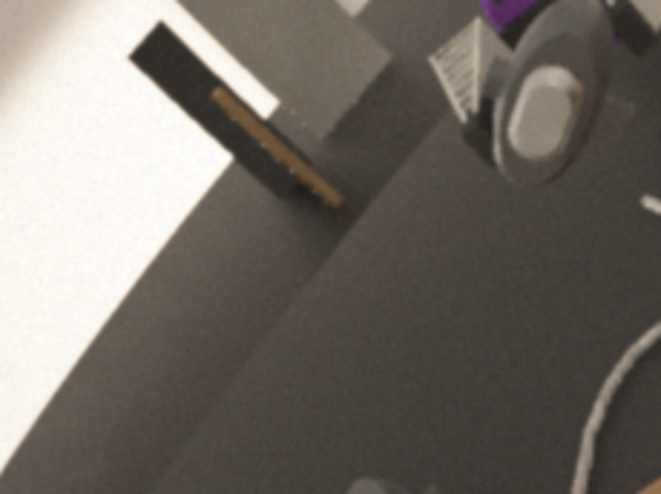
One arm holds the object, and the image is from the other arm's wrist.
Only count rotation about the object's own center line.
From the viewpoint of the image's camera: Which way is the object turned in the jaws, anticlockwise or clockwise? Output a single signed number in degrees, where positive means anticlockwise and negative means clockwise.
31

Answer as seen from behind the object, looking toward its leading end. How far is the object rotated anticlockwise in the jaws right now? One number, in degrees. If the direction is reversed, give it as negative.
-31

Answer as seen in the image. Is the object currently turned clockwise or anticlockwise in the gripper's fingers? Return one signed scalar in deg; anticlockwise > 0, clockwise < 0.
31

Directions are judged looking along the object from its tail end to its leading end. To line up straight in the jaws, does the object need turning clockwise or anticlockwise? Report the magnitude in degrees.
31° anticlockwise
